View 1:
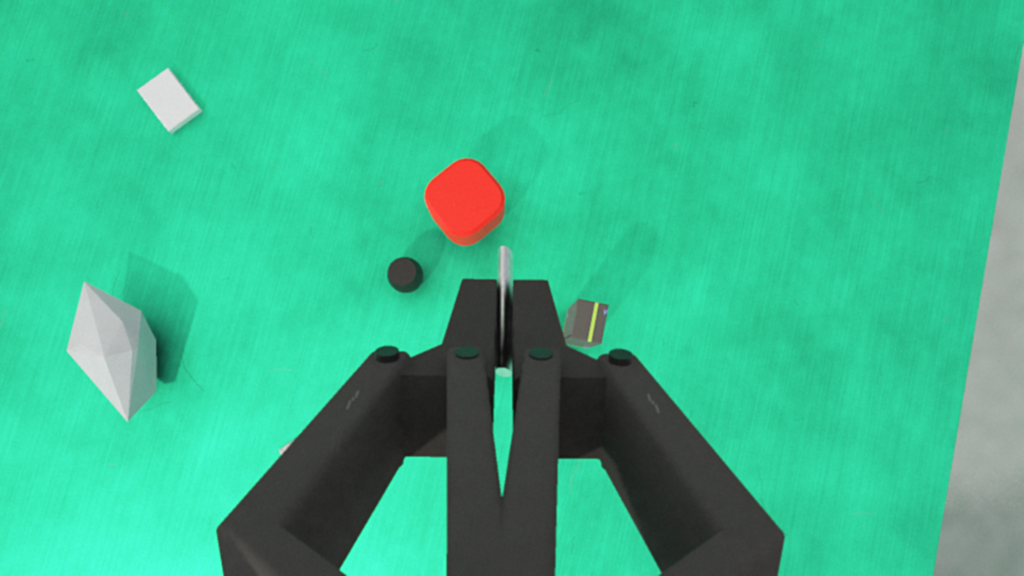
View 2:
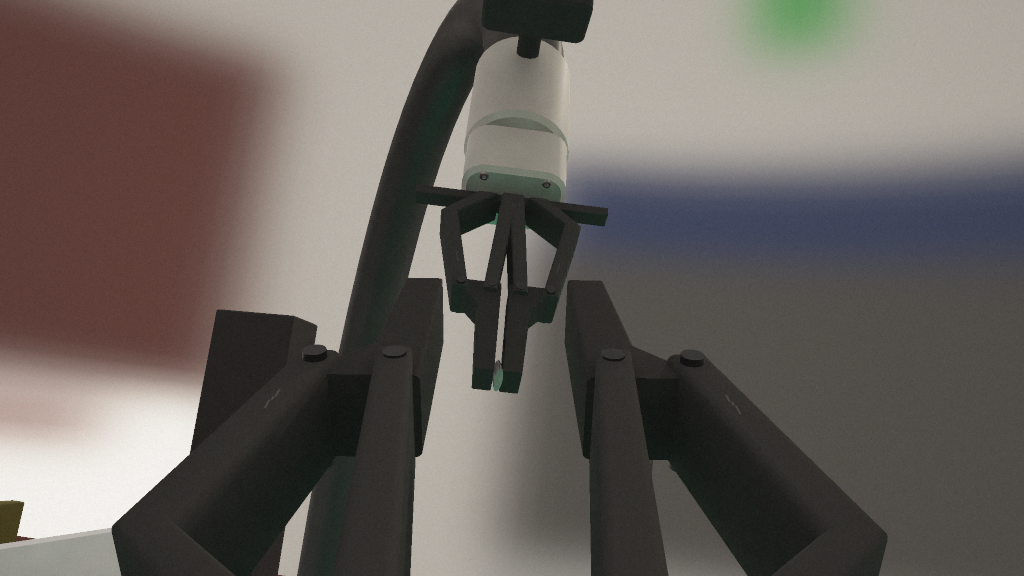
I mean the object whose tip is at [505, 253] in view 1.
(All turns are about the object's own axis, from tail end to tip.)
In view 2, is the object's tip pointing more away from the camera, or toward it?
toward
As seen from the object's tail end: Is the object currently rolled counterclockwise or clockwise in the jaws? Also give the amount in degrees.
counterclockwise, 7 degrees
